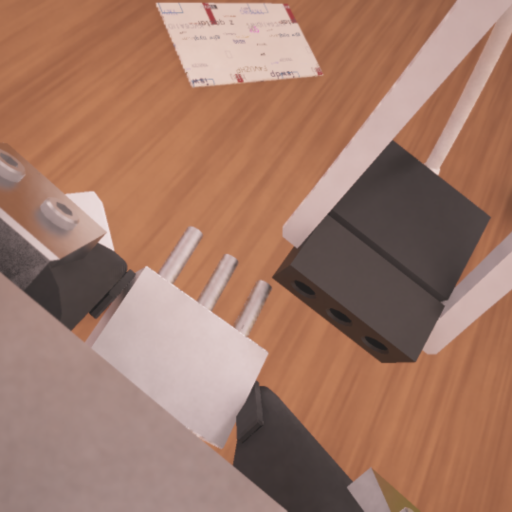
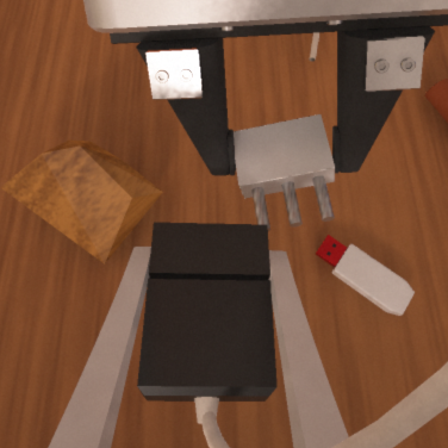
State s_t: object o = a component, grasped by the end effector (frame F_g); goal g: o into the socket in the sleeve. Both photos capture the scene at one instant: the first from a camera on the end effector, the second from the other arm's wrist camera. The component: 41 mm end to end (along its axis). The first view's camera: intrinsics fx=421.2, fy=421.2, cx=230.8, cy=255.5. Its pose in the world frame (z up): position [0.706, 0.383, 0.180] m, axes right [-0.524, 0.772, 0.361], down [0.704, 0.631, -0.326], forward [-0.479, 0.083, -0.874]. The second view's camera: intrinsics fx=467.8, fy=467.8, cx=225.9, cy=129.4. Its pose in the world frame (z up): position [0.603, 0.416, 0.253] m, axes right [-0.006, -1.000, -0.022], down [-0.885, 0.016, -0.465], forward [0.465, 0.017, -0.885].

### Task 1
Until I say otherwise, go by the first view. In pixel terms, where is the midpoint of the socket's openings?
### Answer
(339, 317)
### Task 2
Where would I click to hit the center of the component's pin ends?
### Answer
(230, 259)
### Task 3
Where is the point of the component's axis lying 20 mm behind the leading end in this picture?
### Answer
(193, 324)
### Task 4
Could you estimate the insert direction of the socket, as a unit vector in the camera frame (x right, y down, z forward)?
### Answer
[0.58, -0.75, 0.33]
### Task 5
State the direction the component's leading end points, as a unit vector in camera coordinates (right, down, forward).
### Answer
[0.46, -0.79, 0.41]
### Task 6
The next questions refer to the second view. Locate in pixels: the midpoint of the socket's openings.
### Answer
(210, 232)
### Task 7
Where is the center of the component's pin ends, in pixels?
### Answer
(296, 224)
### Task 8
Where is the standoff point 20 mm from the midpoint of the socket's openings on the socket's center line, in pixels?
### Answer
(211, 184)
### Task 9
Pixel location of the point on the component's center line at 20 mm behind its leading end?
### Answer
(286, 176)
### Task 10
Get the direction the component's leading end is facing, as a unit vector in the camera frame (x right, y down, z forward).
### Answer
[0.12, 0.85, -0.52]
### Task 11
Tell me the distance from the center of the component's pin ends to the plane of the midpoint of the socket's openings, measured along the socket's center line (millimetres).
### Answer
5
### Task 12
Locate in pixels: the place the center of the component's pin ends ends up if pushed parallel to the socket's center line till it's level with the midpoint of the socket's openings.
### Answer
(297, 237)
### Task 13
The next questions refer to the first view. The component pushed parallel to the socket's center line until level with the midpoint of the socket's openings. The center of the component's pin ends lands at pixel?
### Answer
(241, 245)
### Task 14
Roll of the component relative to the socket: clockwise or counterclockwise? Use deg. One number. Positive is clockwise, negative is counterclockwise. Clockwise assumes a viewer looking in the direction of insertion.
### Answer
+14
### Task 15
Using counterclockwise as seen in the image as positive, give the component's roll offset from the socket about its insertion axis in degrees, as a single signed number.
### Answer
-14
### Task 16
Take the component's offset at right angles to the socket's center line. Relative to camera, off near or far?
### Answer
Near
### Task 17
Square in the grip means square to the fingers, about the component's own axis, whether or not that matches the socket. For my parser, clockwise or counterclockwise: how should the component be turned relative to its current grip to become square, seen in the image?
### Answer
counterclockwise
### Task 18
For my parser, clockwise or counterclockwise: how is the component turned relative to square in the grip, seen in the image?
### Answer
clockwise
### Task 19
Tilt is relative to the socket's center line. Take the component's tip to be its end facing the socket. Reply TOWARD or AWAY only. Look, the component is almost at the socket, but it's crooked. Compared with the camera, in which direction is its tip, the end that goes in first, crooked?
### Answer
AWAY
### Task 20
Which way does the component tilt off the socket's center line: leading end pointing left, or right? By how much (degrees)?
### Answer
8° left
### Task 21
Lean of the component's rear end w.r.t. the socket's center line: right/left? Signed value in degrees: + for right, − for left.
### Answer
+8
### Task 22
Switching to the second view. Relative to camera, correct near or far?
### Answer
Near
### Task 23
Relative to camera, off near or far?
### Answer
Far
